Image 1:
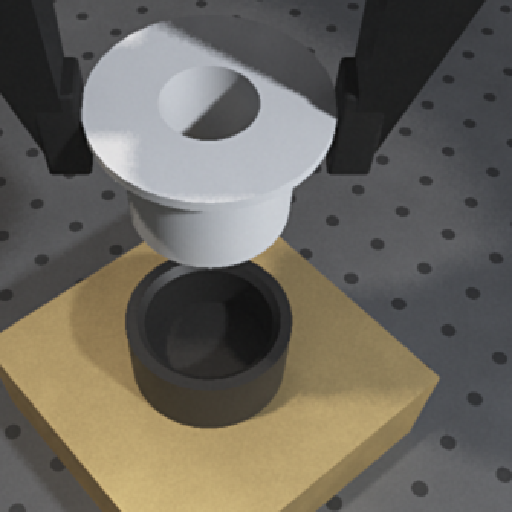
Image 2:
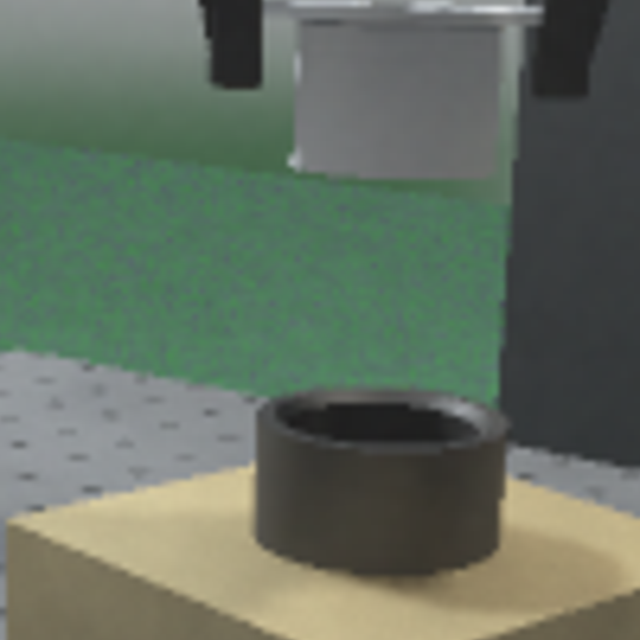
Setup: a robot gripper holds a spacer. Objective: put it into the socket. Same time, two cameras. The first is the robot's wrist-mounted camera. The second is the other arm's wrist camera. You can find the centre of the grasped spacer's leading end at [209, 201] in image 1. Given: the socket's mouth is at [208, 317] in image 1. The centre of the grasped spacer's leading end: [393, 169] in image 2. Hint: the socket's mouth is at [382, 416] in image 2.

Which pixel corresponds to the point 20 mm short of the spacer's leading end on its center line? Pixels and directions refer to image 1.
[209, 124]
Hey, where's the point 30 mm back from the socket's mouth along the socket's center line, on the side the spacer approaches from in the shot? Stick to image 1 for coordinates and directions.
[208, 236]
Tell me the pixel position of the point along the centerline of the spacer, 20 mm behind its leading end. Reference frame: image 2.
[399, 37]
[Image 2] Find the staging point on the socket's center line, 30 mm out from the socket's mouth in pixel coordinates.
[391, 233]
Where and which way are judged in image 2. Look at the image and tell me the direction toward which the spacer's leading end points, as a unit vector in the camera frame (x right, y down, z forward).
[-0.04, 0.95, 0.31]
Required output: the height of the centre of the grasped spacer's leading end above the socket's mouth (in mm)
40.2 mm
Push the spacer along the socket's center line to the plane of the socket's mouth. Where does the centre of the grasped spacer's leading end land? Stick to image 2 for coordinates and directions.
[381, 416]
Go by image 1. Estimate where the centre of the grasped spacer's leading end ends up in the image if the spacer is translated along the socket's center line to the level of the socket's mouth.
[209, 317]
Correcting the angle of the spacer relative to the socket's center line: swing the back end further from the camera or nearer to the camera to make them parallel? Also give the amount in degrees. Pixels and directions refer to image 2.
nearer, 3°
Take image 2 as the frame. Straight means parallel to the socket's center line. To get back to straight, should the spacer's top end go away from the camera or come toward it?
Toward
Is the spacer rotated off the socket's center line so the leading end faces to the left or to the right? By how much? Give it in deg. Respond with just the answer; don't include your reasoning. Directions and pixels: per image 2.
0°
